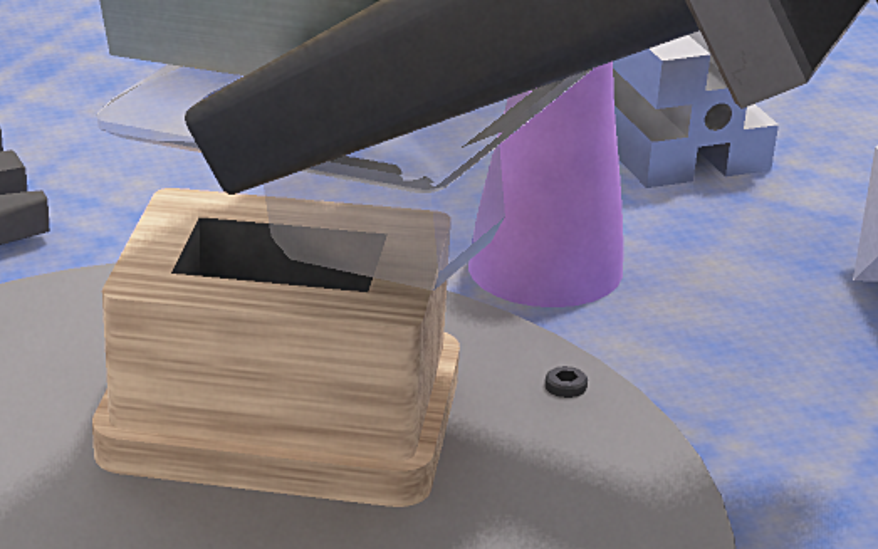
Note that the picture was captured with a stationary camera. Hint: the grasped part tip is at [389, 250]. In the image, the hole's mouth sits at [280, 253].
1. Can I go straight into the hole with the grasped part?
No. Swing the grasped part's rear end 8 degrees right, pivoting on its leading end. Roll it 25 degrees counterclockwise, as seen from its rear end. Shift the grasped part 12.3 mm left and 3.5 mm away from the camera. Then slide it straight in.
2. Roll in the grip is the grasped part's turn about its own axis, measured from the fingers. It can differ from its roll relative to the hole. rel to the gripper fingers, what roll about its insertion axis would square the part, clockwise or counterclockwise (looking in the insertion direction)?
counterclockwise
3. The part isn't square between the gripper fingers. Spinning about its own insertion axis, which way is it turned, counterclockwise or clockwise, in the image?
clockwise
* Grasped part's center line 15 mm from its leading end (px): [375, 128]
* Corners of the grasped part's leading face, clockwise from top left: [290, 259], [348, 213], [490, 242], [433, 290]
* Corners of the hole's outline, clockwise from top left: [199, 216], [387, 233], [368, 292], [170, 273]
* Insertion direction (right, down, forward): [0.03, 0.81, 0.59]
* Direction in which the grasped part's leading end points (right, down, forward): [0.16, 0.81, 0.56]
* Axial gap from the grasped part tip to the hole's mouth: 2.5 mm
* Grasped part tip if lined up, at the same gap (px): [280, 234]
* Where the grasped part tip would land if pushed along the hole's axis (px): [388, 269]
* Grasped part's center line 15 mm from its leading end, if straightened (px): [394, 128]
